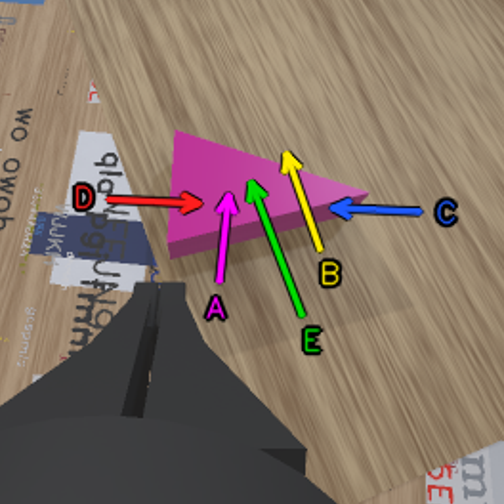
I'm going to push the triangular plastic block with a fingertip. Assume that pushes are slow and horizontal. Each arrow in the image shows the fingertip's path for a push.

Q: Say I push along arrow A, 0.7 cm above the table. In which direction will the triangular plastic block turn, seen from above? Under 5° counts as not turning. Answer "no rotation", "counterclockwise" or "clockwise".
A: clockwise
